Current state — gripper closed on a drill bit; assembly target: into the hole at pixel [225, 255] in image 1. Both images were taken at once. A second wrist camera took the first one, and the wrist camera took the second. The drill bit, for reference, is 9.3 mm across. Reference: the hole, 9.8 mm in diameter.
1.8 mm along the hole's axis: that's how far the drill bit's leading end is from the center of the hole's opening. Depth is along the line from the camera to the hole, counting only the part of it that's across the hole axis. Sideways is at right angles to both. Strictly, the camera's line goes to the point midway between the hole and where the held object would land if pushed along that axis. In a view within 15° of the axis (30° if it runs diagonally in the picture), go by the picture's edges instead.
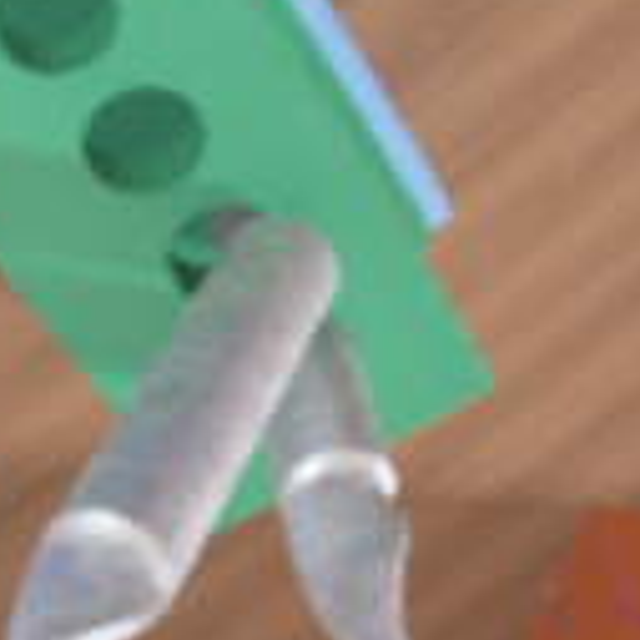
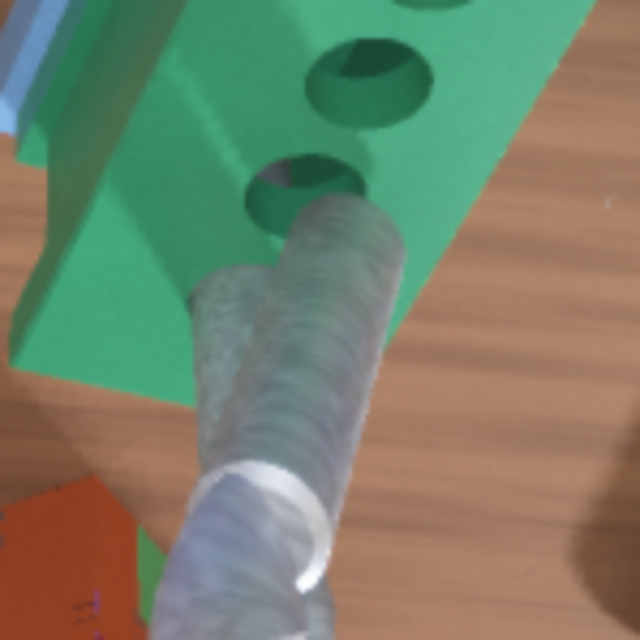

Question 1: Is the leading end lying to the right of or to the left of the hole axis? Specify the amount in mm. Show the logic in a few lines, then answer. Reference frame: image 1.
Leading end at (285, 259), hole at (225, 255)
Gap along the axis ≈ 1.8 mm
Pushed straight in, it lands at (281, 246)
Its miss has a component of 55.9 px to the right
Scale that way ≈ 12.3 px/mm
Offset = 55.9 / 12.3 = 4.5 mm
Answer: 4.5 mm right
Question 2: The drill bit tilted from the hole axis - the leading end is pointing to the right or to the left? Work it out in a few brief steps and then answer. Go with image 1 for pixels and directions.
Leading end at (285, 259)
30 mm back along its center line: (159, 480)
If it were straight, that would be at (361, 514)
The difference has a component of 185.9 px to the left
At about 14.67 px/mm, that's 185.9 / 14.67 = 12.7 mm
Its tail end leans asin(12.7 / 30) = 25° that way, so its leading end points to the right
Answer: right
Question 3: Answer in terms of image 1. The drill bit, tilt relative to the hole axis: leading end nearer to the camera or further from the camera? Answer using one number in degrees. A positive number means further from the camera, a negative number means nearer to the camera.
11
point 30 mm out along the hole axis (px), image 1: (290, 506)
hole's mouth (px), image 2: (306, 198)
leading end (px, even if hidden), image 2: (348, 244)
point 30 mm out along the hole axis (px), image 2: (344, 543)
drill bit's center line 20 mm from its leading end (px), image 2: (307, 372)
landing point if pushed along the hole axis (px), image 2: (345, 225)
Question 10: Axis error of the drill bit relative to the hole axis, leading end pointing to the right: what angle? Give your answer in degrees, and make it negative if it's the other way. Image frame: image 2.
12
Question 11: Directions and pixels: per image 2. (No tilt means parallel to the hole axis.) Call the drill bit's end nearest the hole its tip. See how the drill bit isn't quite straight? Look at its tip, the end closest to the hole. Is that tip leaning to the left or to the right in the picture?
Right
